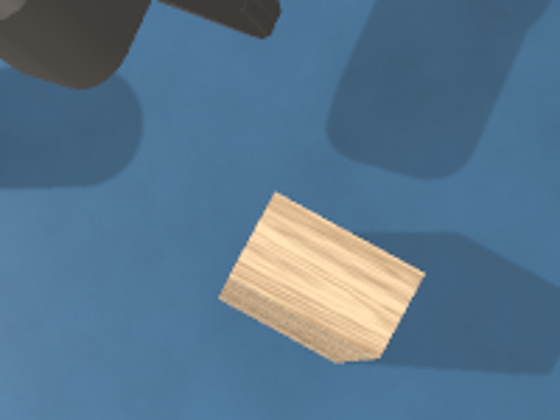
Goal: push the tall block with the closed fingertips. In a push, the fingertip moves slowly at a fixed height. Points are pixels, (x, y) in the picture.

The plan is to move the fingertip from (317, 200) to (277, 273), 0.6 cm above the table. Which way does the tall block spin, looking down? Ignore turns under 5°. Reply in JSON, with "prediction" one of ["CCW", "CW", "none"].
{"prediction": "CCW"}

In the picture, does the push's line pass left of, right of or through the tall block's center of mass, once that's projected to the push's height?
Left of it

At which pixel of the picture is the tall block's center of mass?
(308, 287)

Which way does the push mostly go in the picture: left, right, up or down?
down
